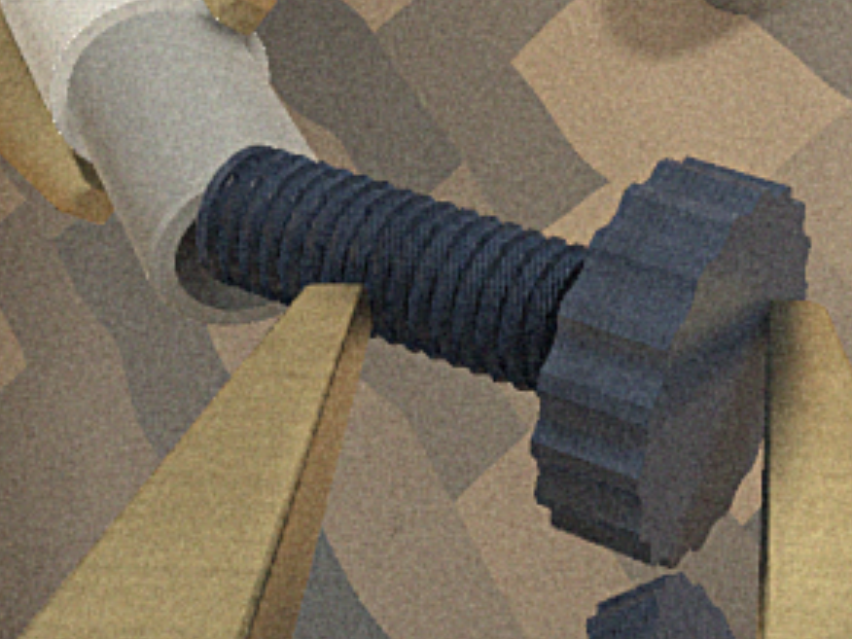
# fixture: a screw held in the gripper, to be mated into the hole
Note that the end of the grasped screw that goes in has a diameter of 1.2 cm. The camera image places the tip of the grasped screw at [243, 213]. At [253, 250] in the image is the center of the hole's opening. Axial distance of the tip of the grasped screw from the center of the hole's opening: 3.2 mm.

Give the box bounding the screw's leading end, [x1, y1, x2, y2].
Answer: [192, 143, 290, 281]
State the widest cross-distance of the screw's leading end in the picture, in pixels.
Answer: 144 px
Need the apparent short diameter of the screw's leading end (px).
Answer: 90 px
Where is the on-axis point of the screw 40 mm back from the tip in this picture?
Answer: [691, 365]
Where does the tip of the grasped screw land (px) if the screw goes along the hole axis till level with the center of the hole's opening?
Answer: [230, 190]
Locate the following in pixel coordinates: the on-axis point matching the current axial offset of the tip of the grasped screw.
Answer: [266, 273]
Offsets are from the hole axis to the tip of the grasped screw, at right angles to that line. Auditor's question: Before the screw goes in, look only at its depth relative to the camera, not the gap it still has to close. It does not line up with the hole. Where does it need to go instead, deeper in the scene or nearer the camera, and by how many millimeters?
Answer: Deeper in the scene, 6.9 mm
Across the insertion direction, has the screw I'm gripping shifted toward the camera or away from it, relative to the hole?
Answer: It has shifted toward the camera.
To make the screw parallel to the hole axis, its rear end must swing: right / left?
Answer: left
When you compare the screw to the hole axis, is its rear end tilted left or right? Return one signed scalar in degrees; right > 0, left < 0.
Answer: 33
